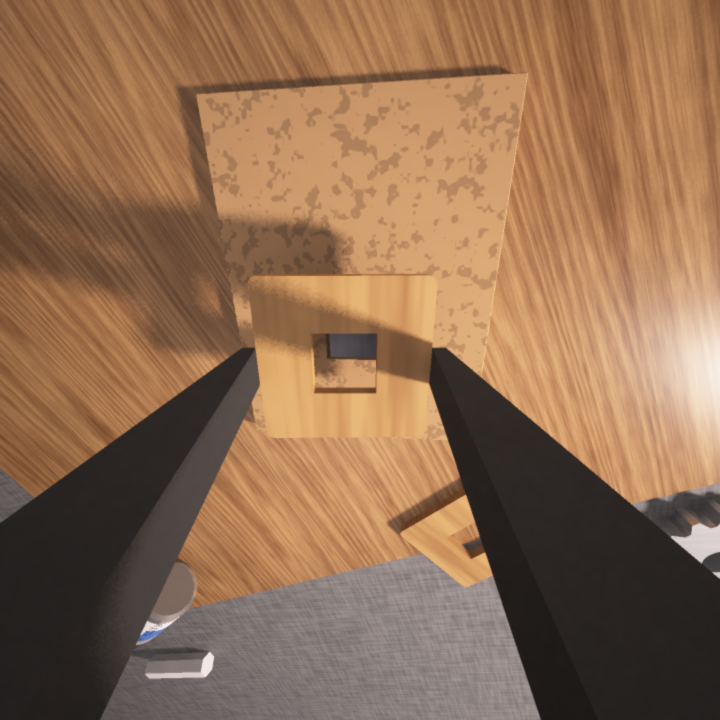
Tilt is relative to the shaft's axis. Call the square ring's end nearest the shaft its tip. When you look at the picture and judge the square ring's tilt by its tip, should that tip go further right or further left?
The tip should go further right.
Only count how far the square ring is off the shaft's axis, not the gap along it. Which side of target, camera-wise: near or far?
Far.
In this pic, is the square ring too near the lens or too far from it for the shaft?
Too far
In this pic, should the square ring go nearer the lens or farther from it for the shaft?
Nearer
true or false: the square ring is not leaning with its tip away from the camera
false
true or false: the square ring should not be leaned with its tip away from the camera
true
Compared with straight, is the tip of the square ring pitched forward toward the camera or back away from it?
The tip is pitched back away from the camera.
